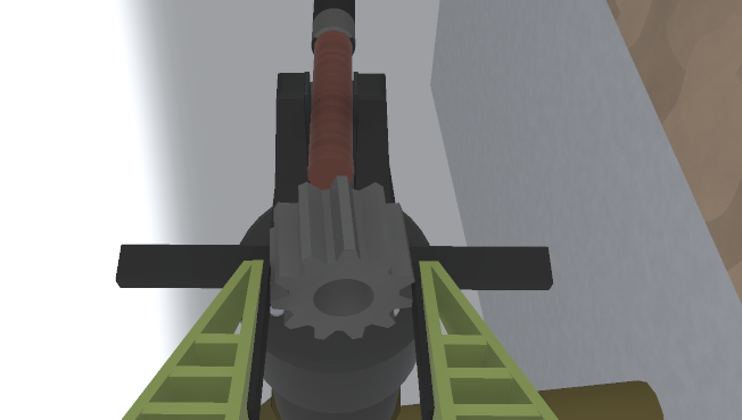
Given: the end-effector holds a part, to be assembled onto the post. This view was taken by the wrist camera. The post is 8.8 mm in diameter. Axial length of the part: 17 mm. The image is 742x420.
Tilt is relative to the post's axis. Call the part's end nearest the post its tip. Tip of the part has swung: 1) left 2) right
1

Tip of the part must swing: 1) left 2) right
2

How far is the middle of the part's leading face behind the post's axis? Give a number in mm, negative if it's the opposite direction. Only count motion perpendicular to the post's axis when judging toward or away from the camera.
0

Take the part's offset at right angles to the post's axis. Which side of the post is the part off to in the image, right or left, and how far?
Right, 1 mm

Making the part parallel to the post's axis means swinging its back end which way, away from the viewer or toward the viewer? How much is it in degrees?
0°

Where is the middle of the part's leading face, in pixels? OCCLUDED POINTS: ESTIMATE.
[336, 225]

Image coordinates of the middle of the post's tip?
[330, 175]

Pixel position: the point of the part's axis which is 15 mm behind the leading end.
[342, 290]

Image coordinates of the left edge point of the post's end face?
[307, 175]

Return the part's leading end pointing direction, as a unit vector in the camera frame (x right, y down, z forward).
[-0.07, -0.76, 0.65]

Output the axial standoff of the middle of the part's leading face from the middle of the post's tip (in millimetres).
13 mm

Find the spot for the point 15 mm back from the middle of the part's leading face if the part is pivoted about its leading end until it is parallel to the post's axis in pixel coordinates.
[335, 290]

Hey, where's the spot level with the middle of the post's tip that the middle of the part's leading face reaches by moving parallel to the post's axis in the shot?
[337, 175]
